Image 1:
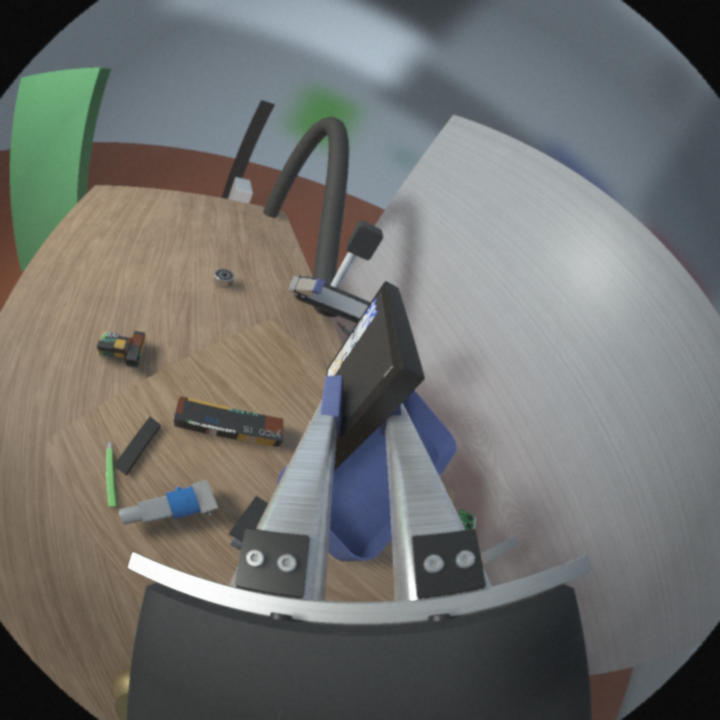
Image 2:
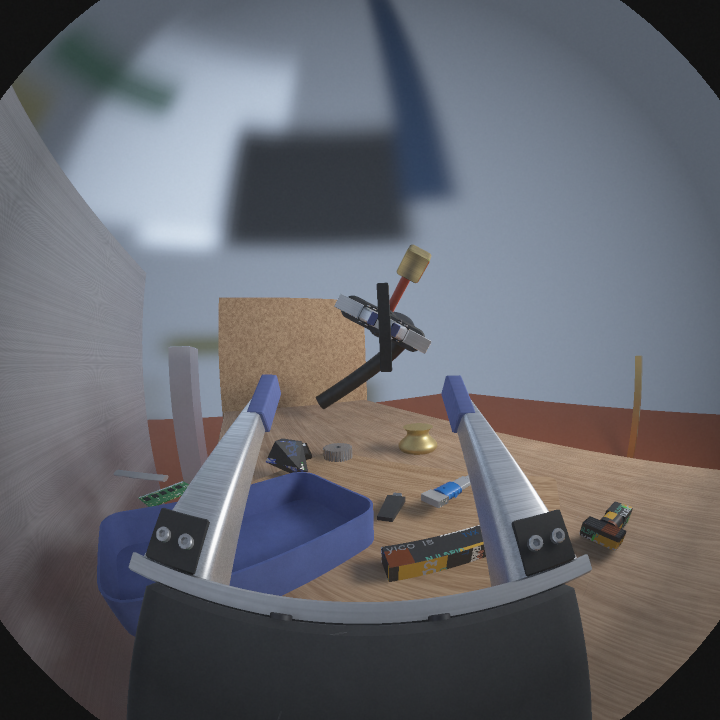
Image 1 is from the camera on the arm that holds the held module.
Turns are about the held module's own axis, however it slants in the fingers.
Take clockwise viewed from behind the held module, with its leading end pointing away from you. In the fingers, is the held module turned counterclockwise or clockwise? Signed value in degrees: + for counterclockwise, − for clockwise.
-30

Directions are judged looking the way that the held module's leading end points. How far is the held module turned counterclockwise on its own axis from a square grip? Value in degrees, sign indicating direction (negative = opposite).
-30

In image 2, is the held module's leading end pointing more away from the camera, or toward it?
toward

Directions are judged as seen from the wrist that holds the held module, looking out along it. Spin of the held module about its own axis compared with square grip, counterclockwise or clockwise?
clockwise

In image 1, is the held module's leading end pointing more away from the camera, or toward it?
away
